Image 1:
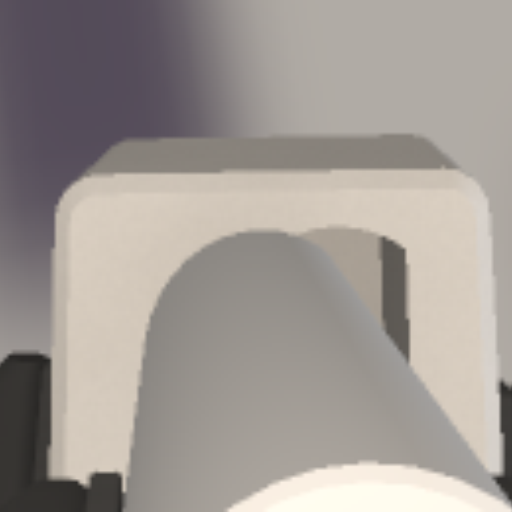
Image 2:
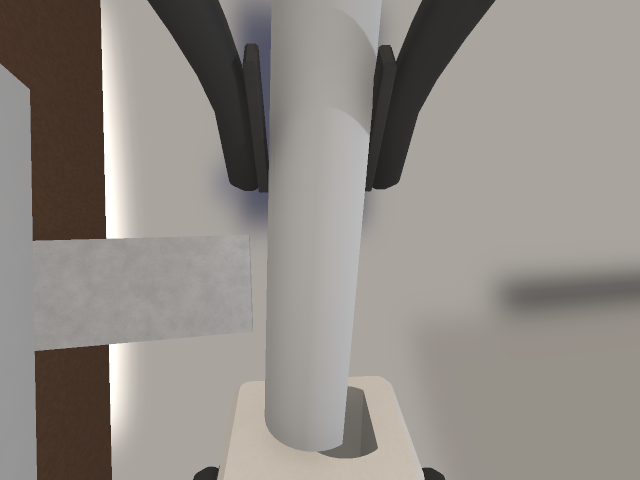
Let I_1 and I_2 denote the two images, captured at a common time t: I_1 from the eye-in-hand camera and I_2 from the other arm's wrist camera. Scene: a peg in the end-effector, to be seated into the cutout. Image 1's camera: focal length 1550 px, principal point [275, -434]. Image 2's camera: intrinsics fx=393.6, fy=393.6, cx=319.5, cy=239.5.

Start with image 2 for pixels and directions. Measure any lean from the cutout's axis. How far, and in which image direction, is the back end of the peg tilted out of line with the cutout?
2.9° to the right

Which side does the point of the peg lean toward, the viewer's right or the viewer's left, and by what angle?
The viewer's left, 2.9°

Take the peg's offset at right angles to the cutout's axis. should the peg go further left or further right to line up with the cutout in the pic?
further right

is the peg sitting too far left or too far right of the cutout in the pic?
too far left

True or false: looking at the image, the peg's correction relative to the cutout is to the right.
True

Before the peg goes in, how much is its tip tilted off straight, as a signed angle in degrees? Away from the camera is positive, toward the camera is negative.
-2.3°

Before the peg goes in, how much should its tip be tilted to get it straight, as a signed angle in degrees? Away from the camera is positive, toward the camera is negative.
+2.3°

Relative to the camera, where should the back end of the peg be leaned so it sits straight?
Toward the camera
